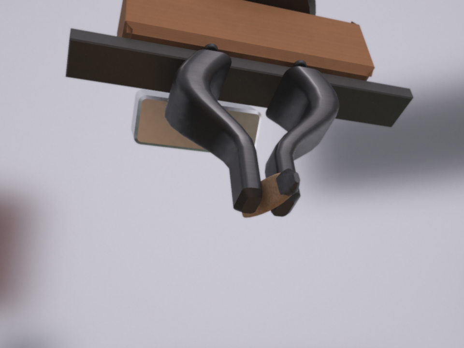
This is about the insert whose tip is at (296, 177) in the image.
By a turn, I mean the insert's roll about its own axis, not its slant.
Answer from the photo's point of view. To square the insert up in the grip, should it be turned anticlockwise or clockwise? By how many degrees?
18° clockwise

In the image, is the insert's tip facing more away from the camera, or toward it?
Toward
